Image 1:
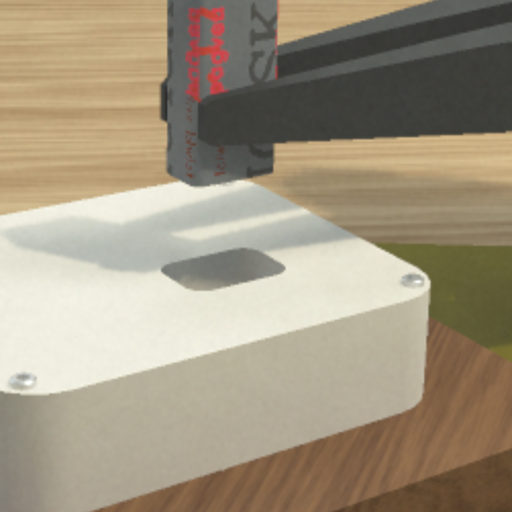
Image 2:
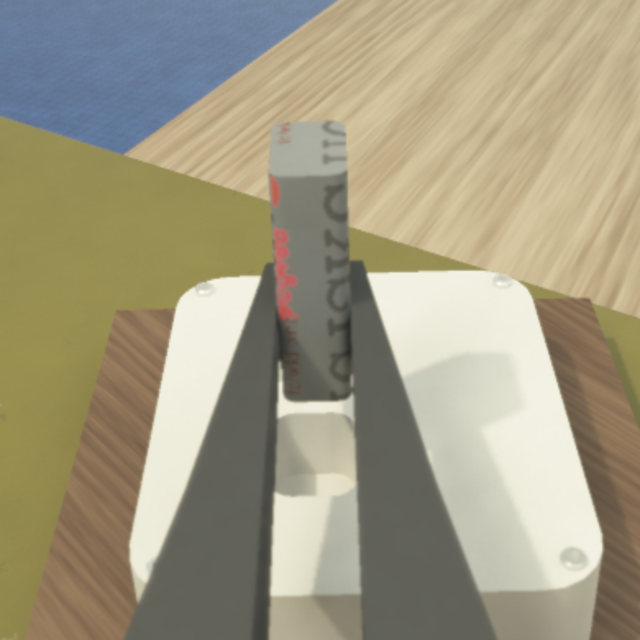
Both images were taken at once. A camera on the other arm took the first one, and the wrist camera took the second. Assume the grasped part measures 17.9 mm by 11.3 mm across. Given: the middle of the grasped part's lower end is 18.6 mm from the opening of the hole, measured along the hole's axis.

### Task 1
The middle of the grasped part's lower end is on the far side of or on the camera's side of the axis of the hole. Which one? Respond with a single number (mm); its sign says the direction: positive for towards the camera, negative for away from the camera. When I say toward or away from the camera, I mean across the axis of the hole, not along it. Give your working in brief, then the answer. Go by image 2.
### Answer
Image 2: tip at (317, 367), hole at (312, 452)
Image 1: tip at (220, 171), hole at (223, 268)
Let g be the gap along the axis, d the offset away from image 2's camera, and s the offset to the right in image 2
s ≈ 1.5 mm
In image 2 it looks 13.8 mm out along the axis: 0.74 g + 0.67 d = 13.8
In image 1 it looks 17.6 mm out along the axis: 0.92 g - 0.22 d + 0.31 s = 17.6
Solving: g = 18.6 mm, d = 0.0 mm
=> 0.0

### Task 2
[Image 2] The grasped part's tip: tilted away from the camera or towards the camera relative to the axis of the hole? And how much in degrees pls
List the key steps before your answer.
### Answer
If it were straight, the grasped part would be seen about 52° from end-on
It's seen about 52° from end-on
Its top leans 52 - 52 = 0°
=> 0 deg

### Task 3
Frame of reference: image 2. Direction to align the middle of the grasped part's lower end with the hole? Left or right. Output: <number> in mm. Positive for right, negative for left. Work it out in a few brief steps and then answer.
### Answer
Tip at (317, 367), hole at (312, 452)
Gap along the axis ≈ 18.6 mm
Pushed straight in, it lands at (321, 451)
Its miss has a component of 8.4 px right
Scale that way ≈ 5.7 px/mm
Offset = 8.4 / 5.7 = 1.5 mm
=> -1.5

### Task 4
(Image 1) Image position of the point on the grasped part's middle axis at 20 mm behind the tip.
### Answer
(222, 65)

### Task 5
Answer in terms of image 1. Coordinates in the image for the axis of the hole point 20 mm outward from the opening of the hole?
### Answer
(225, 166)

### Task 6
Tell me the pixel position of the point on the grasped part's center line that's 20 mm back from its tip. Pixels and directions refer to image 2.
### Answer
(313, 266)

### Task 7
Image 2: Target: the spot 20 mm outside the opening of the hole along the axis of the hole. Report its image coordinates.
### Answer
(308, 361)

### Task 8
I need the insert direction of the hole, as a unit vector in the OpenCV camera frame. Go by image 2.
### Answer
[0.04, 0.85, 0.53]

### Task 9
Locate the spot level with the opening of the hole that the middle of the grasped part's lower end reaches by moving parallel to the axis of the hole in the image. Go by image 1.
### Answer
(218, 266)
